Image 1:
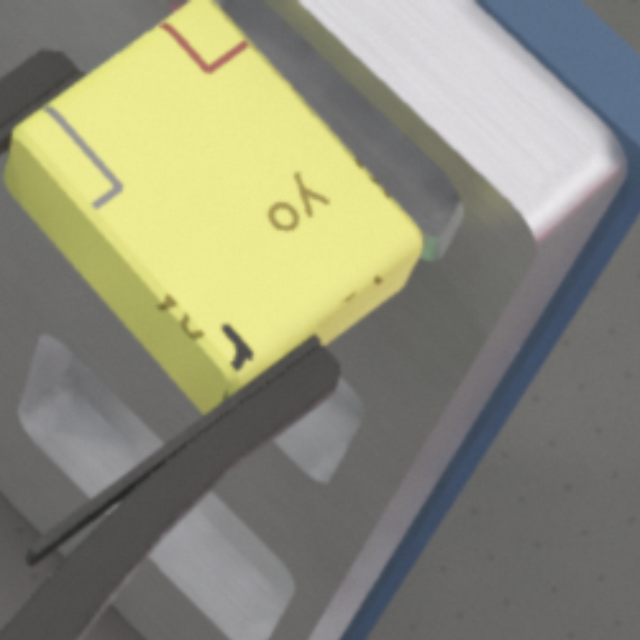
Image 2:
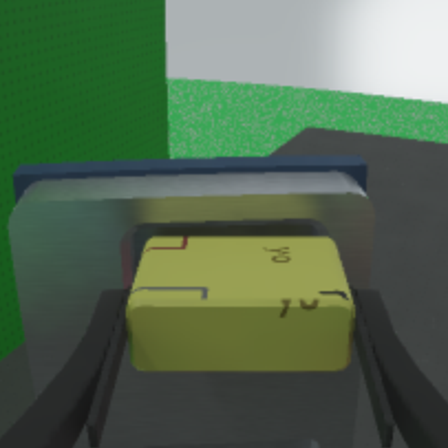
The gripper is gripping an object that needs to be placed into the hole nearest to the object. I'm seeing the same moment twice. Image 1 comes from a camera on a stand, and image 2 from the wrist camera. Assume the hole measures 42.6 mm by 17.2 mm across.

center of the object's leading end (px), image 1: [304, 139]
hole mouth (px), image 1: [312, 104]
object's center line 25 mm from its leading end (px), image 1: [143, 257]
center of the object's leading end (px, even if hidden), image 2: [240, 268]
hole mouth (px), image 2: [226, 264]
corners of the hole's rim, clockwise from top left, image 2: [128, 232], [322, 226], [318, 295], [133, 302]
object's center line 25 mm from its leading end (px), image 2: [240, 326]
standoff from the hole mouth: 0.005 m
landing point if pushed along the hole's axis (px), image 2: [238, 259]
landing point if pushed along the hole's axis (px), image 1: [331, 116]
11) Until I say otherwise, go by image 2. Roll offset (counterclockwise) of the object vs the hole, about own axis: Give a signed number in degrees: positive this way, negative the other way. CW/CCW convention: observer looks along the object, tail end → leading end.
0
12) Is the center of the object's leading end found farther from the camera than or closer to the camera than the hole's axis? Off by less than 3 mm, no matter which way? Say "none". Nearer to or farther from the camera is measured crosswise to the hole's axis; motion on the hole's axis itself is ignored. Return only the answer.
none
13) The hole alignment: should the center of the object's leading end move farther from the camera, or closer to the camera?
farther
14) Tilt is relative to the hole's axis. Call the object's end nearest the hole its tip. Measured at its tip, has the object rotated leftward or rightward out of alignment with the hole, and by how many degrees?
Rightward, 4°
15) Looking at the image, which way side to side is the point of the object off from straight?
Right
